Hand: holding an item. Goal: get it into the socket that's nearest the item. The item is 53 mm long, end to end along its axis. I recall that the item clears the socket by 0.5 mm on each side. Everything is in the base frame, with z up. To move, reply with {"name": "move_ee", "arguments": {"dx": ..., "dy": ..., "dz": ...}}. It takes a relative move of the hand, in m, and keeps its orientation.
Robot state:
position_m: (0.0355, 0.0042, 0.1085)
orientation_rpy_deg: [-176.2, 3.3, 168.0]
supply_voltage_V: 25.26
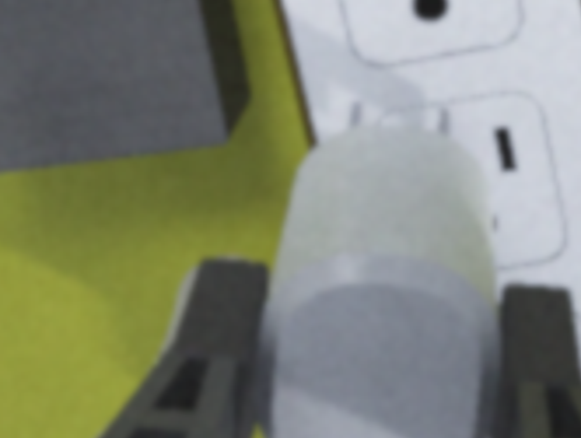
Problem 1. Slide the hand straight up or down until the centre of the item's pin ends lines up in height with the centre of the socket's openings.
{"name": "move_ee", "arguments": {"dx": 0.0000, "dy": 0.0000, "dz": -0.0019}}

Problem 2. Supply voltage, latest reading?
25.26 V

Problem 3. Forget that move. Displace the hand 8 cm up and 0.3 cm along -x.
{"name": "move_ee", "arguments": {"dx": -0.0030, "dy": 0.0000, "dz": 0.0800}}
